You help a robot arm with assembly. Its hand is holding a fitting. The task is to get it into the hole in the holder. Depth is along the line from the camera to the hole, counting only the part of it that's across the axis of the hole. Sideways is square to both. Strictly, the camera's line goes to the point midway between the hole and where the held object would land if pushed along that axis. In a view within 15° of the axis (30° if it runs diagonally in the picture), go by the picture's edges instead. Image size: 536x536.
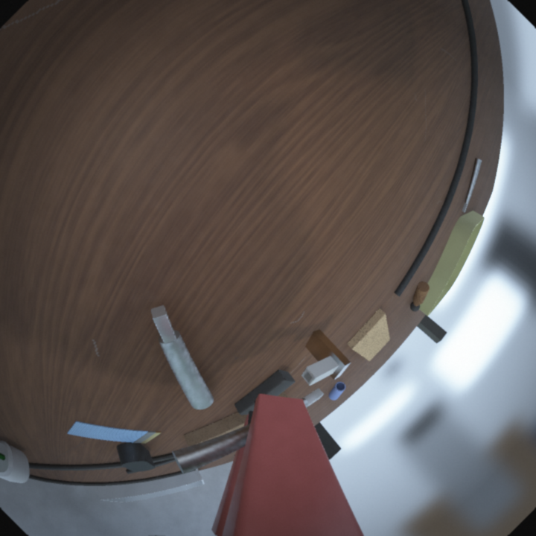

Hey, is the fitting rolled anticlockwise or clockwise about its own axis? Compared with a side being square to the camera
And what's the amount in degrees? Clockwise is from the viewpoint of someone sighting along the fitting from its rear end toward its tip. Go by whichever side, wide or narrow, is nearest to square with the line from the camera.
Can't tell exactly from this view: somewhere between 15 degrees clockwise and 30 degrees anticlockwise. I'd look again from closer, or from another side.
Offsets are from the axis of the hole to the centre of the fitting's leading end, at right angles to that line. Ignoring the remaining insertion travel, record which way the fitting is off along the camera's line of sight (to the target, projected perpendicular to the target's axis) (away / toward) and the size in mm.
Toward, 3.3 mm
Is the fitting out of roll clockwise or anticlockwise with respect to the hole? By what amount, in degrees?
Can't tell exactly from this view: probably between 36 degrees clockwise and 9 degrees anticlockwise. A closer look or another angle would help.
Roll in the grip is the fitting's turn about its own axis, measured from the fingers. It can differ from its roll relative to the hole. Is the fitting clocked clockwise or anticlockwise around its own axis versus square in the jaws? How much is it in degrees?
Can't tell exactly from this view: somewhere between 39 degrees clockwise and 6 degrees anticlockwise. A closer look or another angle would help.
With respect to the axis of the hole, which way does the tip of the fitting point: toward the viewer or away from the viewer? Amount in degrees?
away, 3 degrees
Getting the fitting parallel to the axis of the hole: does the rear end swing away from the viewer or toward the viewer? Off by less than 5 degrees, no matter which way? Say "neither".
neither
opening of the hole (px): (307, 376)
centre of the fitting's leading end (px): (319, 393)
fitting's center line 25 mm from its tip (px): (277, 418)
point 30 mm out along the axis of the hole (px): (252, 399)
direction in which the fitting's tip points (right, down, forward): [0.77, -0.05, 0.64]
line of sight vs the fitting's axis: 49 degrees
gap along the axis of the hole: 0.0011 m
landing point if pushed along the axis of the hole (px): (320, 392)
